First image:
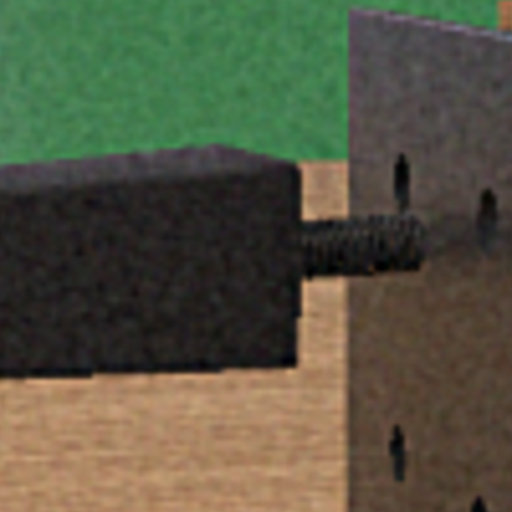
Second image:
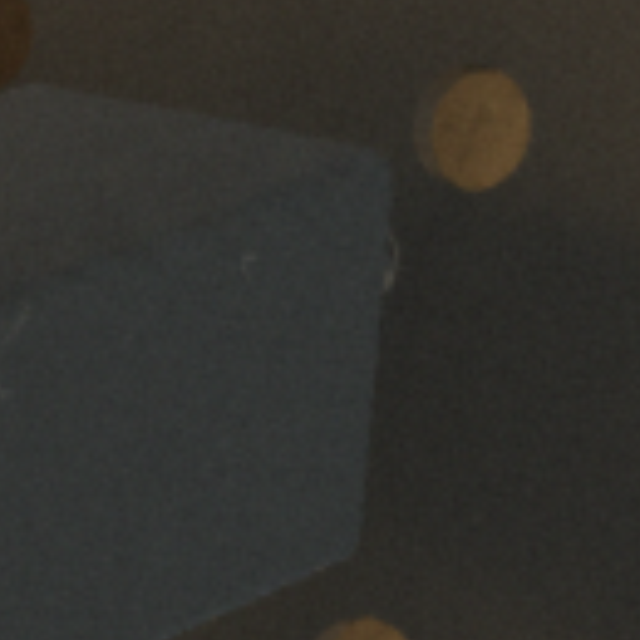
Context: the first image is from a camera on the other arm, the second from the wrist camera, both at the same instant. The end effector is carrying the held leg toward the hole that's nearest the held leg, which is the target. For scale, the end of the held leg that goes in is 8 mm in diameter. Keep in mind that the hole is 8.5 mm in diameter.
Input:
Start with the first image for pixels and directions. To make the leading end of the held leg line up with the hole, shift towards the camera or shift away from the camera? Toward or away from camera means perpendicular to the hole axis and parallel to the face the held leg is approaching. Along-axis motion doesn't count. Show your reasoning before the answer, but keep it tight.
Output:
The first image: tip at (414, 242), hole at (402, 183)
The second image: tip at (348, 255), hole at (471, 127)
Let g be the gap along the axis, d the offset away from the first image's camera, and s the offset downward in the first image
s ≈ 7.9 mm
In the first image it looks -1.4 mm out along the axis: 0.96 g + 0.27 d = -1.4
In the second image it looks 10.7 mm across the axis (down is positive): -0.97 d + 0.24 s = 10.7
Solving: g = 1.1 mm, d = -9.1 mm
Answer: Away
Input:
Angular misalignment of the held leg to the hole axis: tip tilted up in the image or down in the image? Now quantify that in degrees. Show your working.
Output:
Tip at (414, 242)
50 mm back along its center line: (59, 267)
If it were straight, that would be at (35, 256)
The difference has a component of 10.5 px down in the image
At about 8.05 px/mm, that's 10.5 / 8.05 = 1.3 mm
Its back end leans asin(1.3 / 50) = 1° that way, so its tip points up in the image
Answer: 1° up
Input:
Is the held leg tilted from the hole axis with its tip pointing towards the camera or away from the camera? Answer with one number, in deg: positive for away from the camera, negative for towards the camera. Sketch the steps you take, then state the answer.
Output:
If it were straight, the held leg would be seen about 74° from end-on
It's seen about 60° from end-on
Its back end leans 74 - 60 = 14° towards the camera, so its tip points away from the camera
Answer: 14
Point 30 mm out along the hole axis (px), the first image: (184, 190)
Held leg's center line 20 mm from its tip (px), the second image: (210, 311)
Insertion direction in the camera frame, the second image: [0.30, 0.00, 0.95]
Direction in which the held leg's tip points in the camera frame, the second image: [0.33, -0.24, 0.91]
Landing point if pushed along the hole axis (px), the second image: (355, 256)
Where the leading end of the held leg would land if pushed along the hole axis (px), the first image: (421, 242)
